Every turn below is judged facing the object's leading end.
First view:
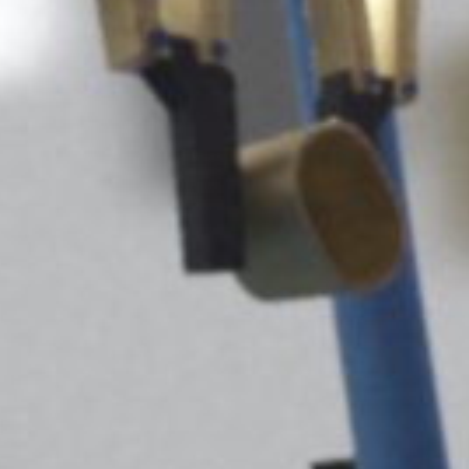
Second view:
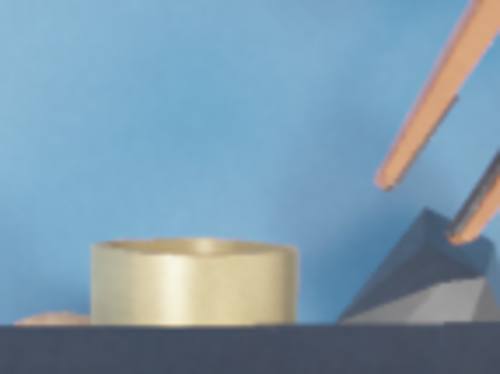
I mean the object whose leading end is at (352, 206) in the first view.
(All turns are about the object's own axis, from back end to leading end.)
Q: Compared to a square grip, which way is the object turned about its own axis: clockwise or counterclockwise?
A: Counterclockwise
